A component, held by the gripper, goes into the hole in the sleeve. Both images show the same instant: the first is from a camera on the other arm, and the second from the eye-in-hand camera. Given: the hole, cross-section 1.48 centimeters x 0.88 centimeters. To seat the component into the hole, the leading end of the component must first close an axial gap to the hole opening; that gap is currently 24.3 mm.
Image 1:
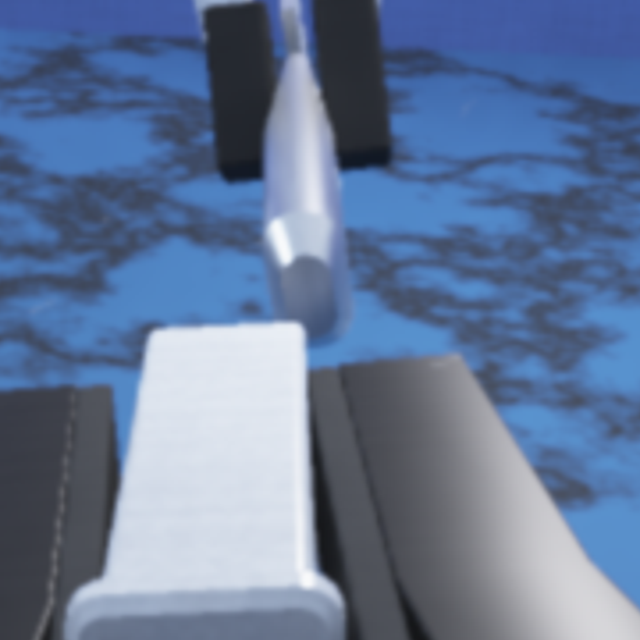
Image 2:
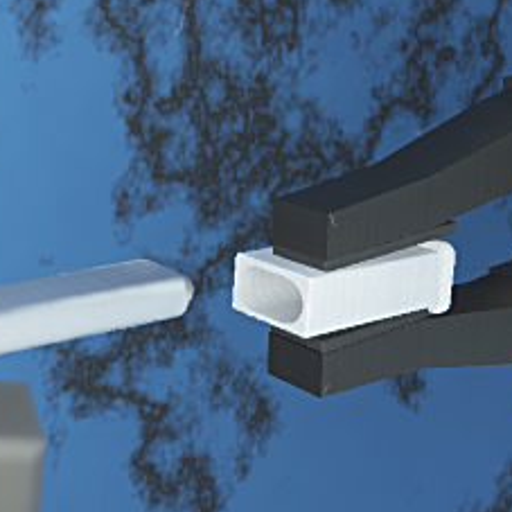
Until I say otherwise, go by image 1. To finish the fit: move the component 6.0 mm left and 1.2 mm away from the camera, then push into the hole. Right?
No. Roll the component 6° counterclockwise, as seen from its back end. Then make that move, and guide it straight in.
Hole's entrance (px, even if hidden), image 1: (233, 431)
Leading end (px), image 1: (309, 297)
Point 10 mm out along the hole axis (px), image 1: (236, 376)
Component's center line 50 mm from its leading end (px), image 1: (301, 139)
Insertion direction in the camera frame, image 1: [-0.02, 0.34, -0.94]
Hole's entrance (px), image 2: (269, 294)
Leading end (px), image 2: (176, 283)
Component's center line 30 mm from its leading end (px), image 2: (34, 311)
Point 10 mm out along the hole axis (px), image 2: (229, 303)
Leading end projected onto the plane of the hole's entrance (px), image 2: (275, 264)
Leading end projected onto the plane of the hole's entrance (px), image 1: (314, 417)
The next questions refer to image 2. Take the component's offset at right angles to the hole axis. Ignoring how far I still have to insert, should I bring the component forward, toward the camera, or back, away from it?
I should bring it back.
